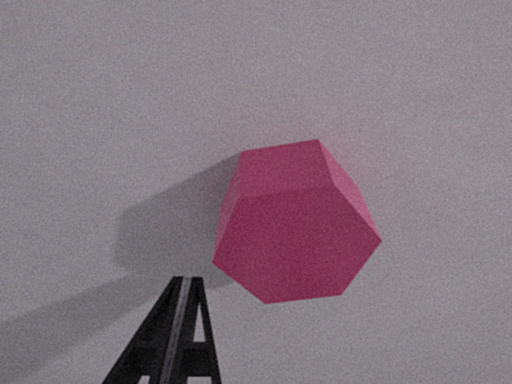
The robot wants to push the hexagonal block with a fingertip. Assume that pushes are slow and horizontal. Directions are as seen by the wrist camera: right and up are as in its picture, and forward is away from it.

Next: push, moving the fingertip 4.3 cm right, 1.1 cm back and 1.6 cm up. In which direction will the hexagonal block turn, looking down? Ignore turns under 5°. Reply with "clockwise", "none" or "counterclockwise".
counterclockwise

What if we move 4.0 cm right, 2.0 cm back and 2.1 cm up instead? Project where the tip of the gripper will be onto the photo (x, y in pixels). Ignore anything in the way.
[307, 234]

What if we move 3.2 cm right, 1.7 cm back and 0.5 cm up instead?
[280, 285]

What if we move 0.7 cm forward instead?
[192, 281]

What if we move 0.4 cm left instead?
[178, 286]
